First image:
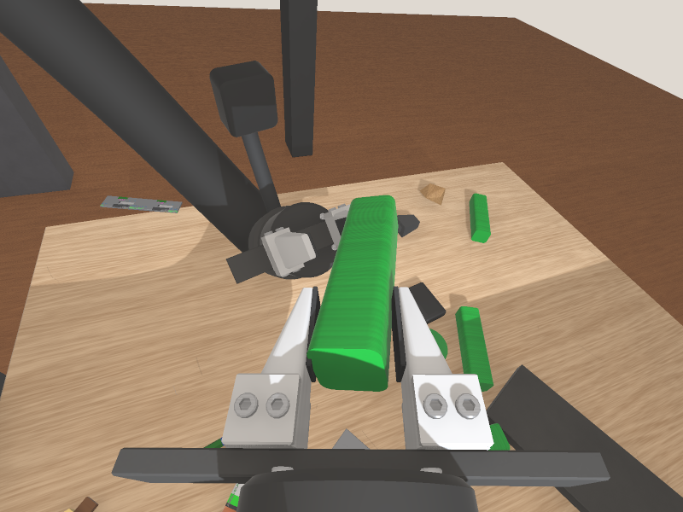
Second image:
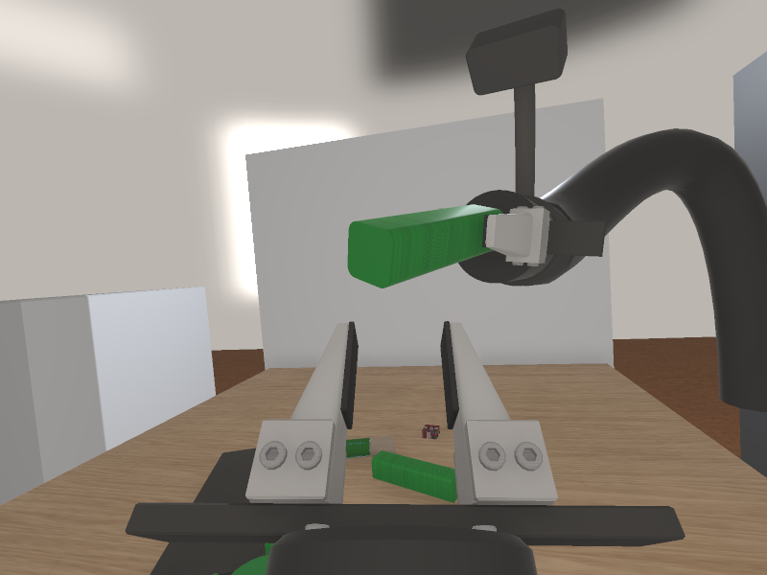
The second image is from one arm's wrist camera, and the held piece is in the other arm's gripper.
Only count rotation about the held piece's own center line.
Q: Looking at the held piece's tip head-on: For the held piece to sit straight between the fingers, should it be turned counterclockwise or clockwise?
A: Counterclockwise
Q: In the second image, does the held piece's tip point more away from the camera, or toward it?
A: Toward
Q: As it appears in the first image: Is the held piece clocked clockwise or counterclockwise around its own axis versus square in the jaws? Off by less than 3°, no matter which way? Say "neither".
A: Counterclockwise
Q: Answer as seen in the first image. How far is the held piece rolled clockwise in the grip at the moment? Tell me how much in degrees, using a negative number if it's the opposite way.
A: -10.1
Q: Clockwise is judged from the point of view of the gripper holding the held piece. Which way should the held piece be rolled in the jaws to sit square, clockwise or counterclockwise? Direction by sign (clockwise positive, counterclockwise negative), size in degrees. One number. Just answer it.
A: +10.1
